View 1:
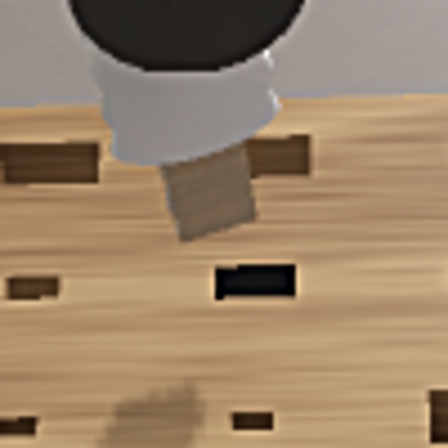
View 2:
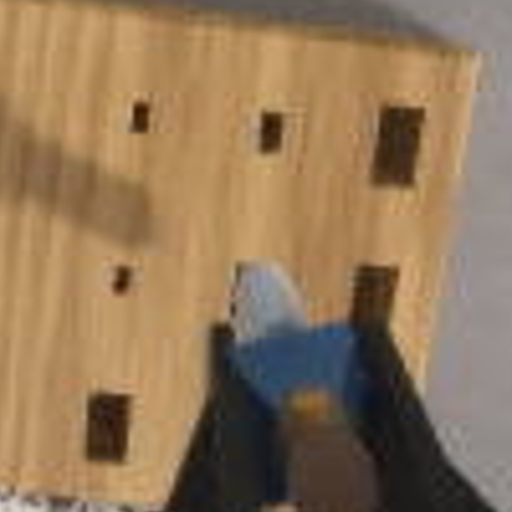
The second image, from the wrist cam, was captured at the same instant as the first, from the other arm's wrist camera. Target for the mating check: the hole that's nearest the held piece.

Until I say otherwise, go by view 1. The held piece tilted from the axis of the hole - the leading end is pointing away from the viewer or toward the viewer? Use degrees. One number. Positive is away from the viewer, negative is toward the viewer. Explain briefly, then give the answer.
Leading end at [214, 218]
20 mm back along its center line: [188, 94]
If it were straight, that would be at [199, 94]
The difference has a component of 1.0 px away from the viewer
At about 6.46 px/mm, that's 1.0 / 6.46 = 0.2 mm
Its rear end leans asin(0.2 / 20) = 1° that way, so its leading end points toward the viewer
Answer: -1
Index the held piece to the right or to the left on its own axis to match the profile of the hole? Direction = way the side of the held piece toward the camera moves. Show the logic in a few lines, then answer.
Across its leading end, its midline runs from [178, 229] to [250, 207]
Matched to the hole, that would run from [176, 221] to [252, 215]
So it's rolled about 19° to the right
Answer: Left
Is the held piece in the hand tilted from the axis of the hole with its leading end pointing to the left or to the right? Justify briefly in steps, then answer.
Leading end at [214, 218]
20 mm back along its center line: [188, 94]
If it were straight, that would be at [199, 94]
The difference has a component of 10.5 px to the left
At about 9.25 px/mm, that's 10.5 / 9.25 = 1.1 mm
Its rear end leans asin(1.1 / 20) = 3° that way, so its leading end points to the right
Answer: Right
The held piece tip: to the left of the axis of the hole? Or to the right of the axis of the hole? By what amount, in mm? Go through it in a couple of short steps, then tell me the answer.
Leading end at [214, 218], hole at [254, 281]
Gap along the axis ≈ 11.6 mm
Pushed straight in, it lands at [222, 282]
Its miss has a component of 32.7 px to the left
Scale that way ≈ 8.2 px/mm
Offset = 32.7 / 8.2 = 4.0 mm
Answer: 4.0 mm left
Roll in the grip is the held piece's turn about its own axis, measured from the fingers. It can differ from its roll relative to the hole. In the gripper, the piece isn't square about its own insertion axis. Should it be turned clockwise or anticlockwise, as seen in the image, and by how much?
clockwise, 12°
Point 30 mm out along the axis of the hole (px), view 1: [237, 104]
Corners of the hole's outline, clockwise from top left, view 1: [215, 266], [295, 263], [294, 297], [213, 299]
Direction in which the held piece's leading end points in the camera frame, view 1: [0.10, 0.61, 0.79]
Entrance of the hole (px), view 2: [248, 293]
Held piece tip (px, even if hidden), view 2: [258, 294]
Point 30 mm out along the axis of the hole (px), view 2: [267, 364]
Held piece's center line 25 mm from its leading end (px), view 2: [278, 346]
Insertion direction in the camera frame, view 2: [-0.14, -0.13, 0.98]
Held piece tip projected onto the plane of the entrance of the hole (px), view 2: [251, 270]
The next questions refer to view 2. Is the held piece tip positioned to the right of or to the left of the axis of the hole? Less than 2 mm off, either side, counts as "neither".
neither
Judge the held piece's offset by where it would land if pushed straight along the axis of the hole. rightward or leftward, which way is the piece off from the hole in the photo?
rightward
